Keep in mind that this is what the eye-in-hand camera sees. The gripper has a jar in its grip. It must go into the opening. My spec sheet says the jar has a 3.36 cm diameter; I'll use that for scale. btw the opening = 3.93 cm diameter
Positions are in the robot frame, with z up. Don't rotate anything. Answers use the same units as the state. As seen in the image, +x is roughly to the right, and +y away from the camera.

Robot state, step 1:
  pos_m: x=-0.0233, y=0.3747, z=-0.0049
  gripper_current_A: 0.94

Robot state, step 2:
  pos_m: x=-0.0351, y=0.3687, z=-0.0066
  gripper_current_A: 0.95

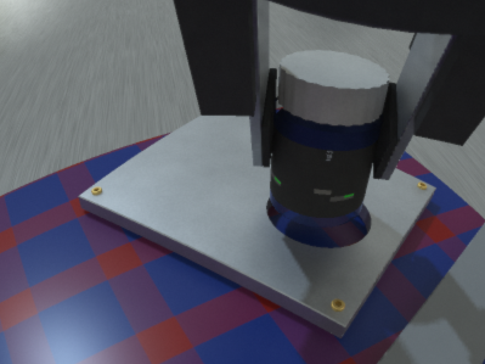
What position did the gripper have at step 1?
x=-0.0233, y=0.3747, z=-0.0049
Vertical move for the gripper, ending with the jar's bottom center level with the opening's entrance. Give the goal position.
x=-0.0351, y=0.3687, z=-0.0105
